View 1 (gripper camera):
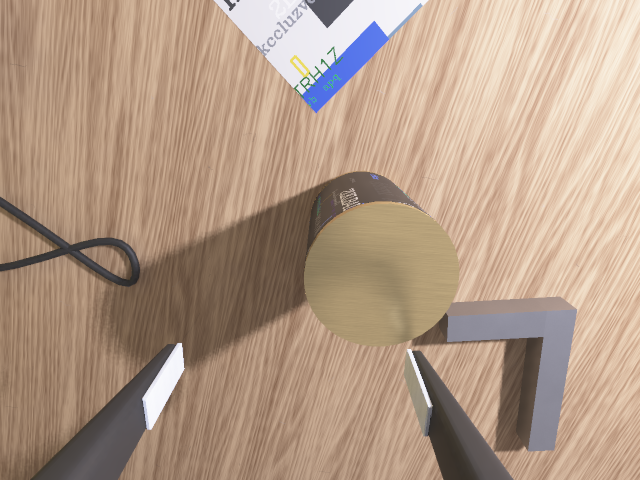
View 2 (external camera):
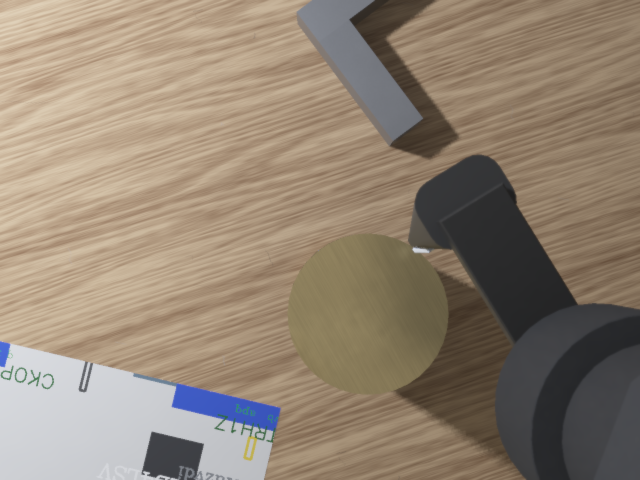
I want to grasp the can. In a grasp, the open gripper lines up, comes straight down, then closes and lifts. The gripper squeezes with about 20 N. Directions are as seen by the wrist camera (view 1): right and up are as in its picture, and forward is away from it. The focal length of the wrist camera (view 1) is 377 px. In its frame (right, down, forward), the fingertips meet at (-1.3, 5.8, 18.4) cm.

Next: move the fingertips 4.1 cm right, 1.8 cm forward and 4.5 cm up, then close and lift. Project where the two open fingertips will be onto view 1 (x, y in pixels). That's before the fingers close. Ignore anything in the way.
(271, 260) and (472, 266)

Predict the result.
It's held firmly, and lifts cleanly.

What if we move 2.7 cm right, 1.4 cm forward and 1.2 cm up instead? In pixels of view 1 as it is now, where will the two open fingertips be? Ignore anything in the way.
(244, 325) and (449, 330)

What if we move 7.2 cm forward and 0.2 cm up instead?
(221, 319) and (381, 323)

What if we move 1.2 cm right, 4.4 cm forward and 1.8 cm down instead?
(229, 363) and (408, 367)

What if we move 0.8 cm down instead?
(183, 372) and (404, 377)
